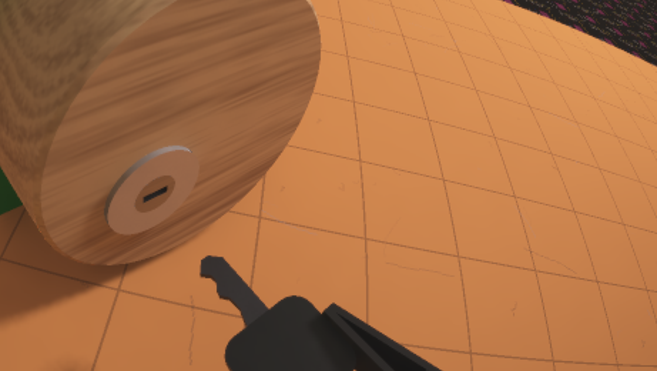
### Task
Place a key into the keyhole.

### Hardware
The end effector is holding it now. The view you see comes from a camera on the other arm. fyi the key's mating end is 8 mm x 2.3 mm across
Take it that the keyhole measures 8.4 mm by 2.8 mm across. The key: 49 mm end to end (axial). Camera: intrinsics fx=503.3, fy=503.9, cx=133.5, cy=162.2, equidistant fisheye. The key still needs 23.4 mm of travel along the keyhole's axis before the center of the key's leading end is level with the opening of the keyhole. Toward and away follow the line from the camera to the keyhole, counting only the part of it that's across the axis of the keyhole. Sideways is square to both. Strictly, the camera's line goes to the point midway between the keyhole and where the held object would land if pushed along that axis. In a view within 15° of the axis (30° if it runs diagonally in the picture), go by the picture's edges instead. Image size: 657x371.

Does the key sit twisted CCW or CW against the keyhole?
It sits twisted 12° CCW.
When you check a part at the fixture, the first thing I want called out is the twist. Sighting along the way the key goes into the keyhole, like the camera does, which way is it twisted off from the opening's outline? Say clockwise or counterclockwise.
counterclockwise
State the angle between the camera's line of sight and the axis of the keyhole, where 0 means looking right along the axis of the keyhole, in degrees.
60
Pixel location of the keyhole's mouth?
[155, 194]
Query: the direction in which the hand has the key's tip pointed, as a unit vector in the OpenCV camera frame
[-0.54, -0.62, 0.57]
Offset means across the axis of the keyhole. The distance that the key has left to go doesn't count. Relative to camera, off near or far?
Far
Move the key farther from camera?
No
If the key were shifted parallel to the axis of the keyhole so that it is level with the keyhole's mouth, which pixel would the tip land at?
[155, 203]
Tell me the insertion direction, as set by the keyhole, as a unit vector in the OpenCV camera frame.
[-0.54, -0.62, 0.57]
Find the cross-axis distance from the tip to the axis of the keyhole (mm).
4.3
